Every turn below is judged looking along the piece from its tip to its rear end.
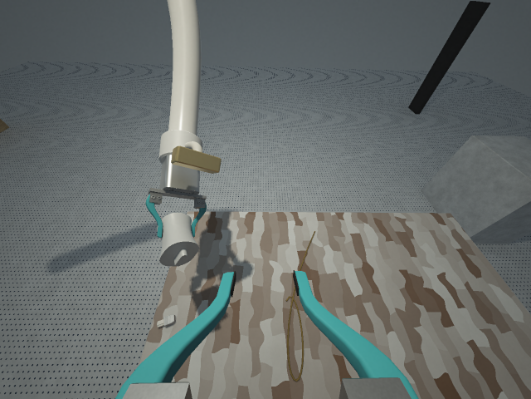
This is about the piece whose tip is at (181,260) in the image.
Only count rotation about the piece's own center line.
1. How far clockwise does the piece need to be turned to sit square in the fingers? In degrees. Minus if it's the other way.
-11

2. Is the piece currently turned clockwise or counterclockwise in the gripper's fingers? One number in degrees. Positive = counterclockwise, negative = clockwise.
-11
